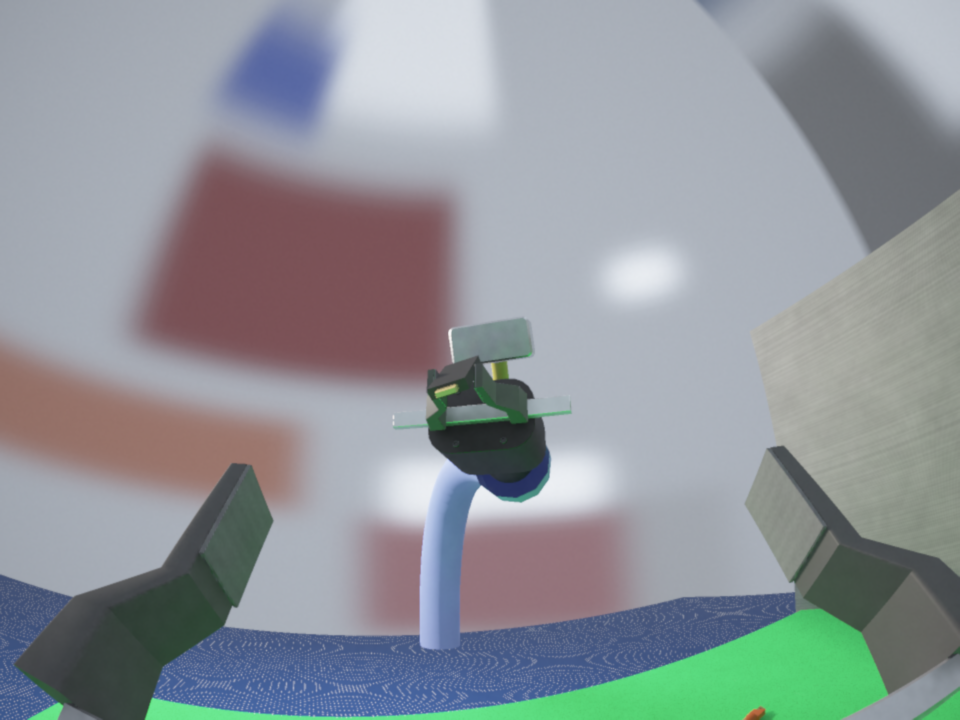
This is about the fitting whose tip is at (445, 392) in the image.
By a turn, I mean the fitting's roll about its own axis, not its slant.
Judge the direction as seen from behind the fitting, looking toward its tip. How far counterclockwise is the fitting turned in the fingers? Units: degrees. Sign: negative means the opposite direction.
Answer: -10.7
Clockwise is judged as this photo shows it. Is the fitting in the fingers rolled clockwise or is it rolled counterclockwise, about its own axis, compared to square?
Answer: Counterclockwise
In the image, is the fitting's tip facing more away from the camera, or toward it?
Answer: Toward
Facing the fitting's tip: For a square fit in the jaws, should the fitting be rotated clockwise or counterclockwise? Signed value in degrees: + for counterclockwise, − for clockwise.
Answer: -10.7
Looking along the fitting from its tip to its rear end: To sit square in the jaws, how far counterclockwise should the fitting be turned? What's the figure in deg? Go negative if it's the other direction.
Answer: -10.7
